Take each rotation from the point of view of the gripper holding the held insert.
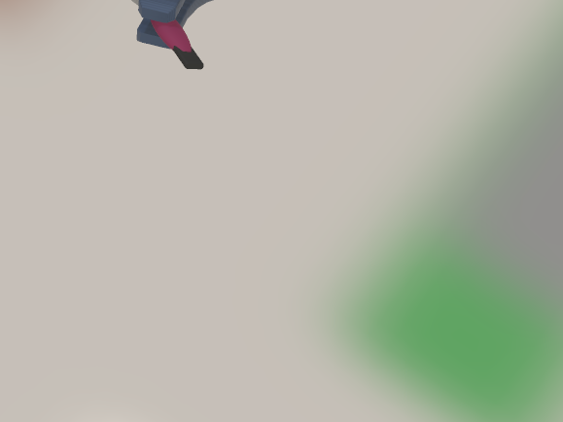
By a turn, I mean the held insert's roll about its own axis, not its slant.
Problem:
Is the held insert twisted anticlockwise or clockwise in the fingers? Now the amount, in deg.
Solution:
anticlockwise, 13°
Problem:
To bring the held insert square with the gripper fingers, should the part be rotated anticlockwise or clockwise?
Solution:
clockwise
